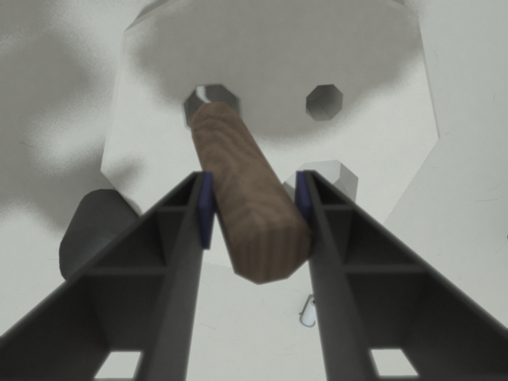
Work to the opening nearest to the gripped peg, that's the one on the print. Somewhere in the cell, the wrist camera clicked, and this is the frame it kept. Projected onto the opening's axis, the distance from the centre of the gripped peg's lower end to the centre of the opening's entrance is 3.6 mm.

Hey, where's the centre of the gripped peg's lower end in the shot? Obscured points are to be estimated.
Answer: [214, 124]
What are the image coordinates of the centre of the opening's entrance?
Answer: [212, 113]
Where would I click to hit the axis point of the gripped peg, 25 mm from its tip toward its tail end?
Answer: [227, 153]
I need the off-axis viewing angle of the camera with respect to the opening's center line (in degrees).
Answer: 21
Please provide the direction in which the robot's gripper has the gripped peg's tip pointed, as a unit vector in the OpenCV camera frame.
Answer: [-0.27, -0.54, 0.80]
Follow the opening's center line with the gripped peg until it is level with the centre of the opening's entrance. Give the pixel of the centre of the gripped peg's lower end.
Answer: [214, 120]
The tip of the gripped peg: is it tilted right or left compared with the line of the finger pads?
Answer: Left
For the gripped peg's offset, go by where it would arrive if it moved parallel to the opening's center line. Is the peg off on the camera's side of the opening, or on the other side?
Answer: the other side
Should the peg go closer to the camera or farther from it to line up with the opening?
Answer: Closer
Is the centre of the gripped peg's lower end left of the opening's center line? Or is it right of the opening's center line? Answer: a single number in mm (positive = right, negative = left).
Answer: 0.4
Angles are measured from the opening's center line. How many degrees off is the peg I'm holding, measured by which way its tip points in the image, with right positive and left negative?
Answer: -9°
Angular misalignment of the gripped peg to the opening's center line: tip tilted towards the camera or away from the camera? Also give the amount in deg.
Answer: 1° towards
